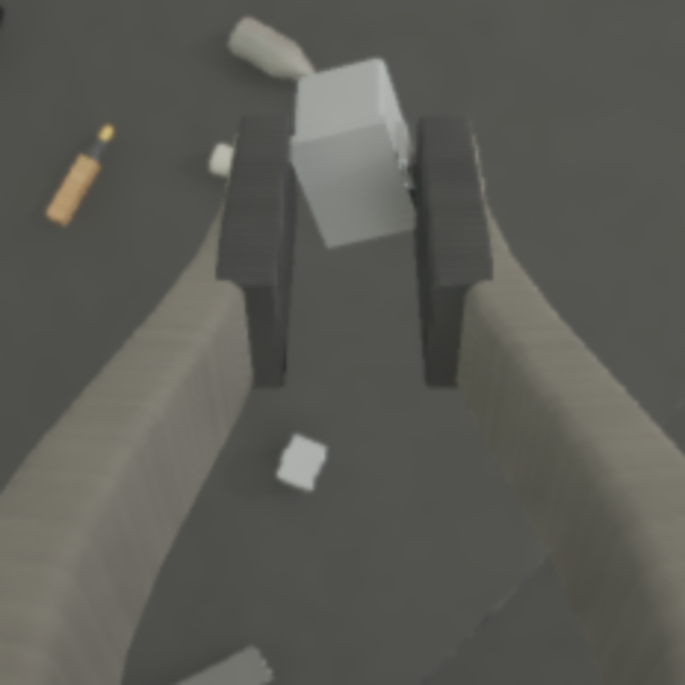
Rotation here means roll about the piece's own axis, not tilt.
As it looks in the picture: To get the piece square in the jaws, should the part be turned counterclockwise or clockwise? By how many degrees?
clockwise, 17 degrees
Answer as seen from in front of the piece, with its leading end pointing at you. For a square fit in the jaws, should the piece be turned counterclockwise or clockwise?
counterclockwise
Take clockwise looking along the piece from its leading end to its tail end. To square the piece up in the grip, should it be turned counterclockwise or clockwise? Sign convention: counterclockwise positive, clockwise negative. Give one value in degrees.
17
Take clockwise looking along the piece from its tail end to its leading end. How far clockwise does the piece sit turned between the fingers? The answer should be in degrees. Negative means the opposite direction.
-17
